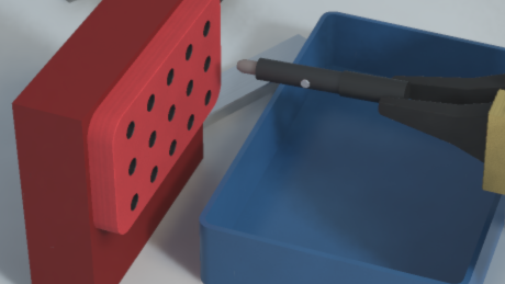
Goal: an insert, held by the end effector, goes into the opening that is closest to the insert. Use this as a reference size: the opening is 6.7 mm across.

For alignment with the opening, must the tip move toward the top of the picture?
No
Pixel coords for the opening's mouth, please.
(207, 63)
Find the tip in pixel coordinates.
(238, 65)
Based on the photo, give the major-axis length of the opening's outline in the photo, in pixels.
16 px
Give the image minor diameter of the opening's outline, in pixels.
5 px
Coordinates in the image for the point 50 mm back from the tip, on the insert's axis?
(352, 85)
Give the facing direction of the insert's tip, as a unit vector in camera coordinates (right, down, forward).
[-0.96, -0.16, 0.22]
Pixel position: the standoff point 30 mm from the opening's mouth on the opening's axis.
(274, 79)
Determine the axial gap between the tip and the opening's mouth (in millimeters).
12.4 mm
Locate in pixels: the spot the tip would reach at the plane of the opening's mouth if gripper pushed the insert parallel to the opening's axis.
(210, 58)
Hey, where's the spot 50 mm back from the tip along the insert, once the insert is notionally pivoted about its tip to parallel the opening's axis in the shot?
(350, 91)
